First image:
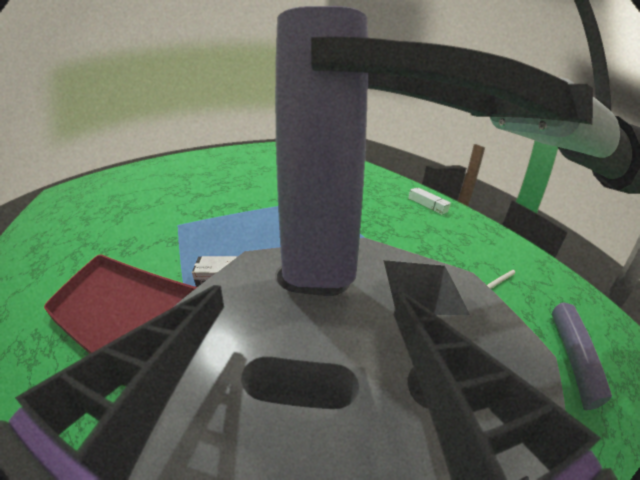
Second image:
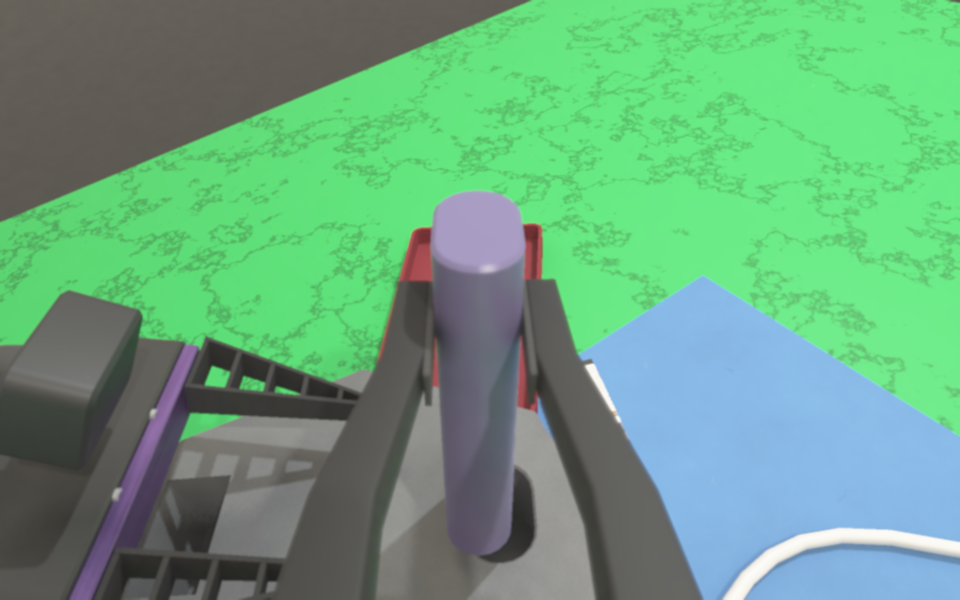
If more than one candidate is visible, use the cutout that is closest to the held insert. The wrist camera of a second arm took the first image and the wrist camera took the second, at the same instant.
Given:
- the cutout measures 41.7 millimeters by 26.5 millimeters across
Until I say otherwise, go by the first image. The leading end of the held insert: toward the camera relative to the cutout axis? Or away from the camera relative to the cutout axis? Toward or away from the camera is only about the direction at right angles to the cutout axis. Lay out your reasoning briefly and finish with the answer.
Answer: The first image: tip at [319, 275], cutout at [312, 277]
The second image: tip at [478, 509], cutout at [499, 510]
Let g be the gap along the axis, d the offset away from the first image's camera, and s the offset to the right in the first image
s ≈ 3.5 mm
In the first image it looks 1.1 mm out along the axis: 0.76 g + 0.65 d - 0.01 s = 1.1
In the second image it looks -7.9 mm across the axis (right is positive): 0.99 d - 0.12 s = -7.9
Solving: g = 8.0 mm, d = -7.6 mm
So: Toward
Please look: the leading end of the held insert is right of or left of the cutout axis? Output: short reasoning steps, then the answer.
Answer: Tip at [319, 275], cutout at [312, 277]
Gap along the axis ≈ 8.0 mm
Pushed straight in, it lands at [318, 286]
Its miss has a component of 6.3 px right
Scale that way ≈ 1.78 px/mm
Offset = 6.3 / 1.78 = 3.5 mm
So: Right
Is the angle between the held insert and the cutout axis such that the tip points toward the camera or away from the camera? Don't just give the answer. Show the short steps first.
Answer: If it were straight, the held insert would be seen about 50° from end-on
It's seen about 56° from end-on
Its top leans 56 - 50 = 6° away from the camera, so its tip points toward the camera
So: Toward
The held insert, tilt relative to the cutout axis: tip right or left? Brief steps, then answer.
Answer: Tip at [319, 275]
50 mm back along its center line: [320, 181]
If it were straight, that would be at [329, 184]
The difference has a component of 9.4 px left
At about 2.29 px/mm, that's 9.4 / 2.29 = 4.1 mm
Its top leans asin(4.1 / 50) = 5° that way, so its tip points right
So: Right
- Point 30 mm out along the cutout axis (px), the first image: [316, 231]
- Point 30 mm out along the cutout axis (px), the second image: [491, 468]
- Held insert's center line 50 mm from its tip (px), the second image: [478, 422]
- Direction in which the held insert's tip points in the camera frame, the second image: [0.00, 0.78, 0.62]
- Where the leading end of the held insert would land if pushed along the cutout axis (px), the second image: [480, 519]
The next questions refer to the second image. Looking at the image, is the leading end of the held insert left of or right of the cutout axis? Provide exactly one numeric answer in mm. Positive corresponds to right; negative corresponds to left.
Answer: -8.0
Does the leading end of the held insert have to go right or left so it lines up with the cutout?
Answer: Right
